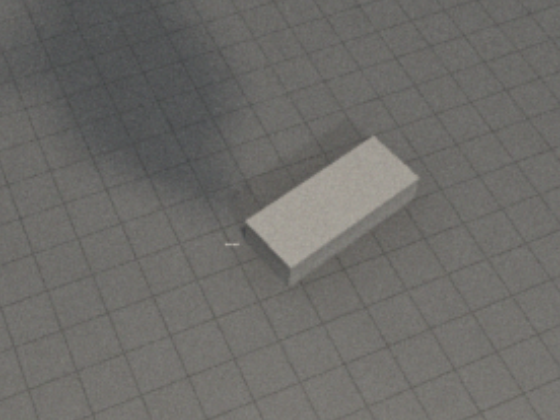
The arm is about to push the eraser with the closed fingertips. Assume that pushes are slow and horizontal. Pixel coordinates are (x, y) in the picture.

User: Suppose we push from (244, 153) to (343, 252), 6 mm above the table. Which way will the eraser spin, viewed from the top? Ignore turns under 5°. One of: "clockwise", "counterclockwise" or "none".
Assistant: counterclockwise
